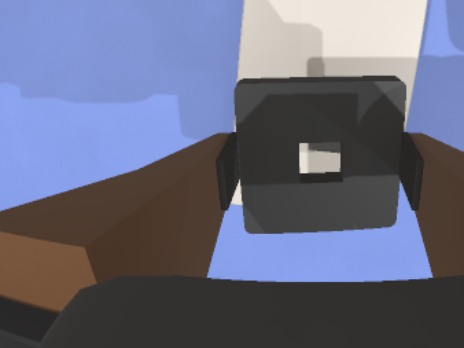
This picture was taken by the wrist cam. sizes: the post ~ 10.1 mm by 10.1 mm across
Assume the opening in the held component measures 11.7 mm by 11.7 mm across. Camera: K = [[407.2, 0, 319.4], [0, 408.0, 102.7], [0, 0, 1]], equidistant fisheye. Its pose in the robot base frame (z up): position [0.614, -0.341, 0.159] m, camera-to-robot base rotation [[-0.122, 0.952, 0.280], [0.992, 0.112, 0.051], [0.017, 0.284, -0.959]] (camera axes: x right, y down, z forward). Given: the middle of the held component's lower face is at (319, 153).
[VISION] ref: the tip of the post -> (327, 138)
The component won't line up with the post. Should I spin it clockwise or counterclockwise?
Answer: Spin it 7.0° clockwise.

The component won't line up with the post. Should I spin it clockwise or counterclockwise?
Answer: Spin it 7.0° clockwise.

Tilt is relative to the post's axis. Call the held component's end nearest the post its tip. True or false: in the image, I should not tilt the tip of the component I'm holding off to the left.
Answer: True

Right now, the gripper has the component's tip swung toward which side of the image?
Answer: Left

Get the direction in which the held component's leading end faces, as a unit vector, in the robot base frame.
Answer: [0.01, -0.07, -1.00]

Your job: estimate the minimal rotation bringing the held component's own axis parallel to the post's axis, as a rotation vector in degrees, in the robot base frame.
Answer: [4, 1, 0]

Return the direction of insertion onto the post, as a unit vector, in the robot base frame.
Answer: [0.00, 0.00, -1.00]

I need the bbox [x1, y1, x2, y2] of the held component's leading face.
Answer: [236, 75, 400, 222]

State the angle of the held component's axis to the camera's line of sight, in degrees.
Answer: 23.9

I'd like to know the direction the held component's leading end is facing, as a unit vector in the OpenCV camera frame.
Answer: [-0.09, -0.28, 0.96]

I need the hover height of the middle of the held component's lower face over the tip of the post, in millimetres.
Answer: 8

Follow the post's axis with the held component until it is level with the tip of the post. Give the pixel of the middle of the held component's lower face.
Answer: (319, 143)

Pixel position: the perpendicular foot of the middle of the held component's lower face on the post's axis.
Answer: (327, 148)
